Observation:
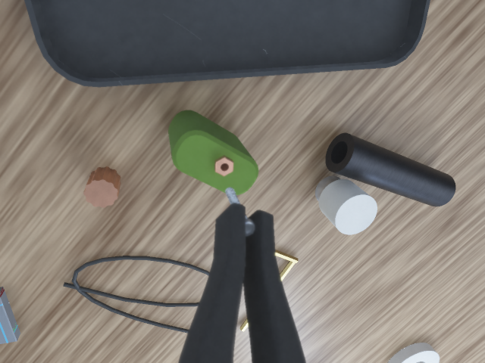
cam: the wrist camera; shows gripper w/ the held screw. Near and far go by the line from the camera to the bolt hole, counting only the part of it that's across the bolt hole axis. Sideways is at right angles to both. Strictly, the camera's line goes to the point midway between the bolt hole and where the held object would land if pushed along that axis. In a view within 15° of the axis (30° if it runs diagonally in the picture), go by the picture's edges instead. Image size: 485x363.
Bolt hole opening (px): (224, 167)
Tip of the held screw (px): (229, 190)
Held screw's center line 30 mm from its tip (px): (246, 227)
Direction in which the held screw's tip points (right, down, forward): [-0.25, -0.42, 0.87]
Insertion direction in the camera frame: [-0.25, -0.42, 0.87]
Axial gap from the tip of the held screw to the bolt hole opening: 18.7 mm
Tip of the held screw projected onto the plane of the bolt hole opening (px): (221, 173)
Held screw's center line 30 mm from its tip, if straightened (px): (246, 228)
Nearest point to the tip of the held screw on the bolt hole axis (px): (232, 183)
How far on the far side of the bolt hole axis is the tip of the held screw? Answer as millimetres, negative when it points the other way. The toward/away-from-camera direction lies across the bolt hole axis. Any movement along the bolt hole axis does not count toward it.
2.7
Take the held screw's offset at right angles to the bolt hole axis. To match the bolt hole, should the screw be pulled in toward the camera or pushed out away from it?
Pulled in
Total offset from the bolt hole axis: 3.9 mm
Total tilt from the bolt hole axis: 0 deg
